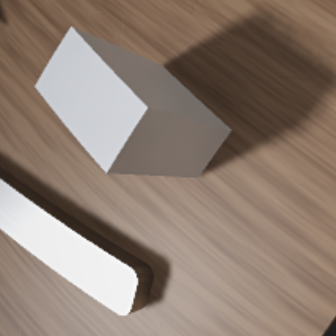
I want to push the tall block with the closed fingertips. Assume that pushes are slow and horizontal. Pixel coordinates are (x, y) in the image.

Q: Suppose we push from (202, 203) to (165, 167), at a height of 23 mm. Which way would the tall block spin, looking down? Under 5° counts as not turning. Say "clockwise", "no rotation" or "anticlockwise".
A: clockwise
